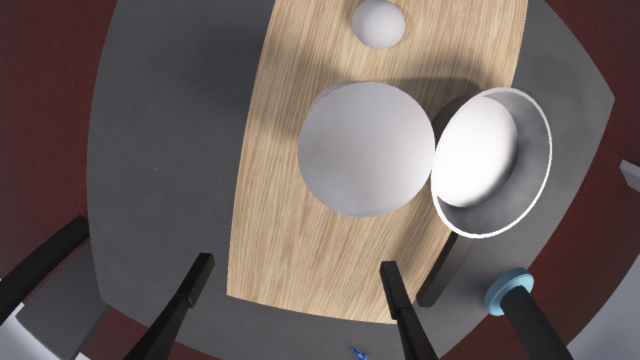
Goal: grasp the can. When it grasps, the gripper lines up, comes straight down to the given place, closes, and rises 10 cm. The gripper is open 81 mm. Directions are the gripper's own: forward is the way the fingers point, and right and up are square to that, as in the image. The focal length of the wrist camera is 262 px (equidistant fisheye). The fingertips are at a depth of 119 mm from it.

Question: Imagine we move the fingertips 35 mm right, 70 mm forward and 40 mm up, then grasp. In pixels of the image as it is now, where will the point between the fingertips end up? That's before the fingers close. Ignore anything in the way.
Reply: [357, 146]

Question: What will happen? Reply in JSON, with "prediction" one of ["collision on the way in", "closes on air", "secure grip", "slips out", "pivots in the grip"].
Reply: {"prediction": "secure grip"}
